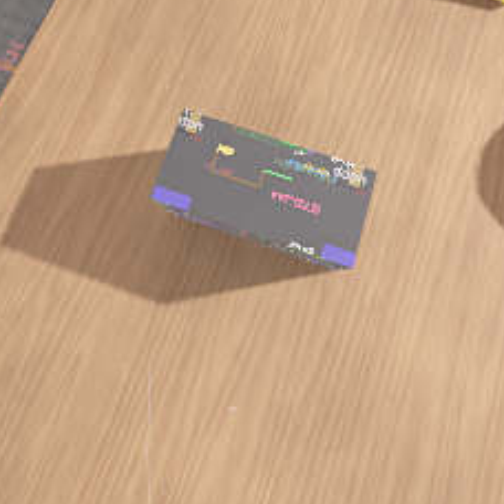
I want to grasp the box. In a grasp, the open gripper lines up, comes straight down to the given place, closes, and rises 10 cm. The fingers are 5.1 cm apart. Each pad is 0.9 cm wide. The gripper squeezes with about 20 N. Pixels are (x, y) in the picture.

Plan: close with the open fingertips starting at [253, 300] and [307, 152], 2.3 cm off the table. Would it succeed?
Yes
